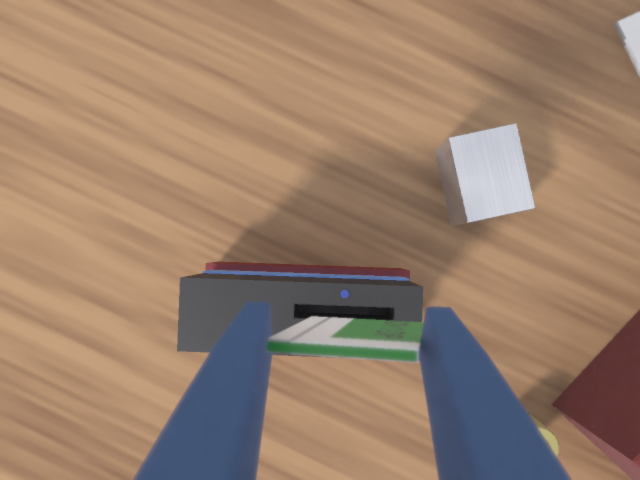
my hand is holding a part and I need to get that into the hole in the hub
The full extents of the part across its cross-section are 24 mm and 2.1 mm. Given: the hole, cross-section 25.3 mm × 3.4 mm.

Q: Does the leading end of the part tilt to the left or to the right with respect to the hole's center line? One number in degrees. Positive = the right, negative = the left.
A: 12
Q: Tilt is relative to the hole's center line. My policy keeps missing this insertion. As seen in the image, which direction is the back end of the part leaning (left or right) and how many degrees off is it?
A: Left, 12 degrees
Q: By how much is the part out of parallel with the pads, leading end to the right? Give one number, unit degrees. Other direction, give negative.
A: 12
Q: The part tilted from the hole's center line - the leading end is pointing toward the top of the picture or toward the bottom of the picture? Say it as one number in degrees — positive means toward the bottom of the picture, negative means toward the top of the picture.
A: 0
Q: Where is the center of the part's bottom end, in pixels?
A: [366, 324]
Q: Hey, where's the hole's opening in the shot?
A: [344, 312]
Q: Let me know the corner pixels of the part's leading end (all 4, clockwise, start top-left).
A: [311, 316], [424, 322], [424, 332], [311, 325]
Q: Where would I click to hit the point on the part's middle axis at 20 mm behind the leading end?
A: [351, 338]
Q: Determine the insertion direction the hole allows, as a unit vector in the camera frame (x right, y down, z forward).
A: [0.01, 0.02, 1.00]
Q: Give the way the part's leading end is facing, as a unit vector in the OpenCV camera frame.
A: [0.22, 0.02, 0.98]
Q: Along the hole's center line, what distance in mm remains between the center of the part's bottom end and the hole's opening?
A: Hard to tell when looking along the axis: roughly 20 to 34 mm. A look from the side would help.
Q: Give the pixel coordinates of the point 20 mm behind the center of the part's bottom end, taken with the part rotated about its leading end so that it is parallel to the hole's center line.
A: [374, 339]
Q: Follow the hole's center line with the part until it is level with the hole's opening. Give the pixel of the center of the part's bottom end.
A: [360, 311]
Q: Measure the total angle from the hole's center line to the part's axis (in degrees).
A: 12
